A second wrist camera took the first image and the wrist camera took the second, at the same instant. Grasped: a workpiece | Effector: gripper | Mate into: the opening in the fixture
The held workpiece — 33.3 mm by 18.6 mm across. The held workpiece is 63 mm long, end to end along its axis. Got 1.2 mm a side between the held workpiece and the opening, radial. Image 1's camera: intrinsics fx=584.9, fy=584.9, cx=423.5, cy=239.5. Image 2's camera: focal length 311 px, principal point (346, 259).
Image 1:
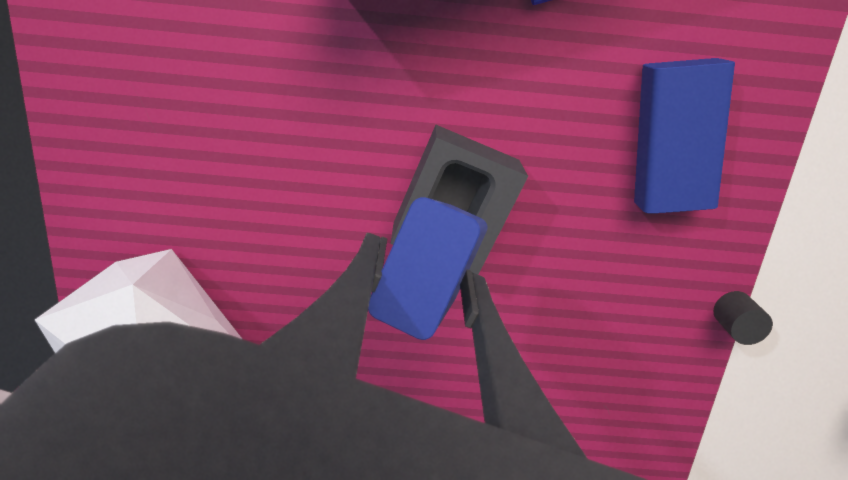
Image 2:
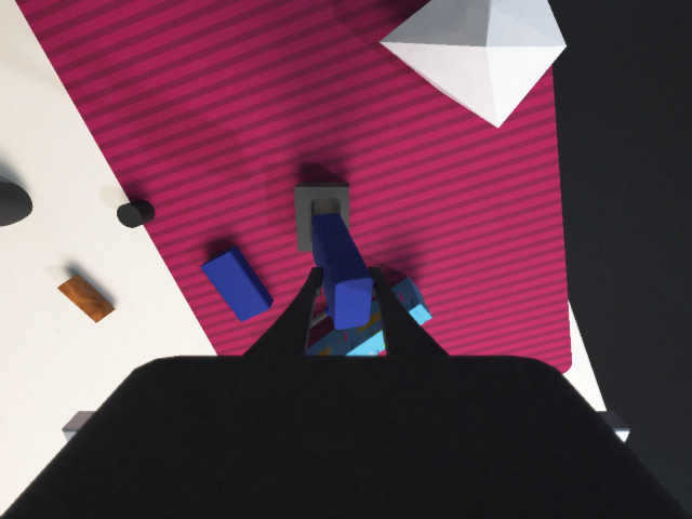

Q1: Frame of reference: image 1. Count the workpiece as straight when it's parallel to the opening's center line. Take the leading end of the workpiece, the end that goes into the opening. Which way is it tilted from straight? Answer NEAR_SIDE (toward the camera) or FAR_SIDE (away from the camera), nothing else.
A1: FAR_SIDE
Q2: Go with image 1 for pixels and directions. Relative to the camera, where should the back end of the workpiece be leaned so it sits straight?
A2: Away from the camera
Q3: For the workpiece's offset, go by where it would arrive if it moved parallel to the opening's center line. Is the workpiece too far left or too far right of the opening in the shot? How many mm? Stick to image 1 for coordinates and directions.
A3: Left, 5 mm
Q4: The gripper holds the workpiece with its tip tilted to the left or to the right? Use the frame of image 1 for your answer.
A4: The tip is tilted to the right.
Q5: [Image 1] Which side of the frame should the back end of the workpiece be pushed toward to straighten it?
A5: Right
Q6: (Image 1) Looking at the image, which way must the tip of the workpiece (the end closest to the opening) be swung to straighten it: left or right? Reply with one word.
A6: left
